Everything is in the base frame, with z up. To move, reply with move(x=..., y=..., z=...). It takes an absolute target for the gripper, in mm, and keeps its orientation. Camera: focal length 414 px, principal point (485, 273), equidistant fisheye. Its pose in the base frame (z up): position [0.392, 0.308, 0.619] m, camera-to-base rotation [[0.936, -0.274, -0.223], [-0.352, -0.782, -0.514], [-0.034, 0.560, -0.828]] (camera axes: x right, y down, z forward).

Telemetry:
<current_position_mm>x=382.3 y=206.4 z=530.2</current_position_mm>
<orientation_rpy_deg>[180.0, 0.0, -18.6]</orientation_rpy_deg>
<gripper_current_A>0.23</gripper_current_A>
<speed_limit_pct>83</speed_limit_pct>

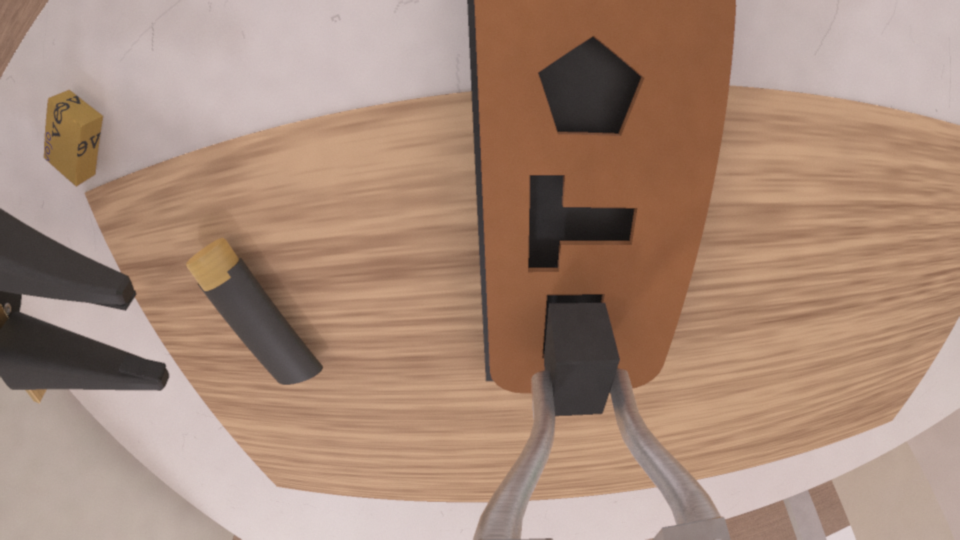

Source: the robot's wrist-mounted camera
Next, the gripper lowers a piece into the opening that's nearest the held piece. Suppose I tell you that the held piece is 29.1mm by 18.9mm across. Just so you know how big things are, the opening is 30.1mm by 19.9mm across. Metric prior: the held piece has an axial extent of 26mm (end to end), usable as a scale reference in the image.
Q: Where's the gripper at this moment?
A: x=382.3 y=206.4 z=530.2
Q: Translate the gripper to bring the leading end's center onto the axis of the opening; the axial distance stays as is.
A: move(x=382.3, y=206.5, z=530.2)
